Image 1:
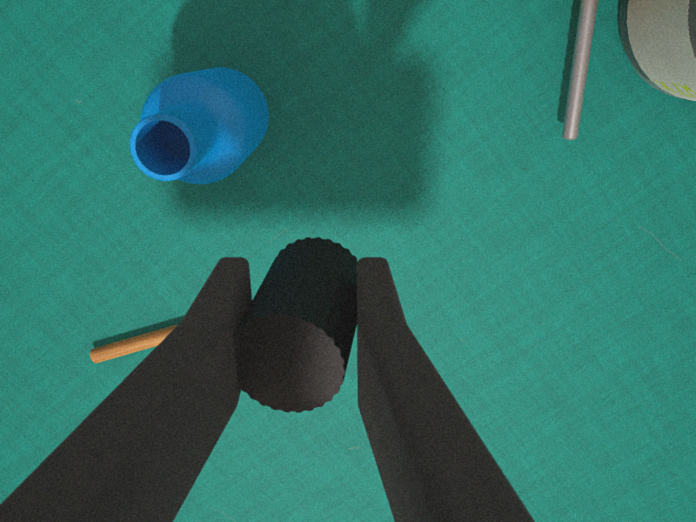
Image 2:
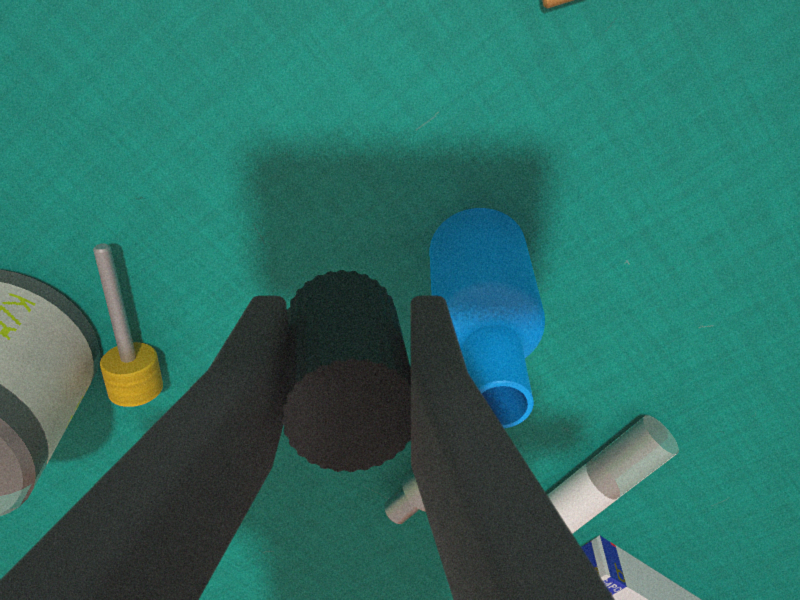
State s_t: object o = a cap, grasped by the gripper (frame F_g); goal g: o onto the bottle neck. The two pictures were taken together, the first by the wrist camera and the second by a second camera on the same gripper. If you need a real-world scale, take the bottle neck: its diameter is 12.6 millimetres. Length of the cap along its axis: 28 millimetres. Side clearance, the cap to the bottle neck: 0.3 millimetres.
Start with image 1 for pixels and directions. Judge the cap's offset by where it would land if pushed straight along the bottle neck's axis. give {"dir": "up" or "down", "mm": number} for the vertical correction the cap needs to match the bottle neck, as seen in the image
{"dir": "up", "mm": 24.7}
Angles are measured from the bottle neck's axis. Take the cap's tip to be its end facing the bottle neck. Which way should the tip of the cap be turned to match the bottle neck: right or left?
Left
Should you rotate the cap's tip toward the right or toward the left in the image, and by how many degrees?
Toward the left, 7°
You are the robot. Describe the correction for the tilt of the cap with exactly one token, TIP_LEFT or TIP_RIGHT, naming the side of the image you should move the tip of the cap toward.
TIP_LEFT
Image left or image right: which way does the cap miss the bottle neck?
Image right
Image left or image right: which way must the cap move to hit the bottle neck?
Image left
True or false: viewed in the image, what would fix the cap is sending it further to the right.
False
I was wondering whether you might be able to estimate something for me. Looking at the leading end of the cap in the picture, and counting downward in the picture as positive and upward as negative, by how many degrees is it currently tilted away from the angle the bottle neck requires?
-8°
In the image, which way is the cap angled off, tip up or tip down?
Tip up
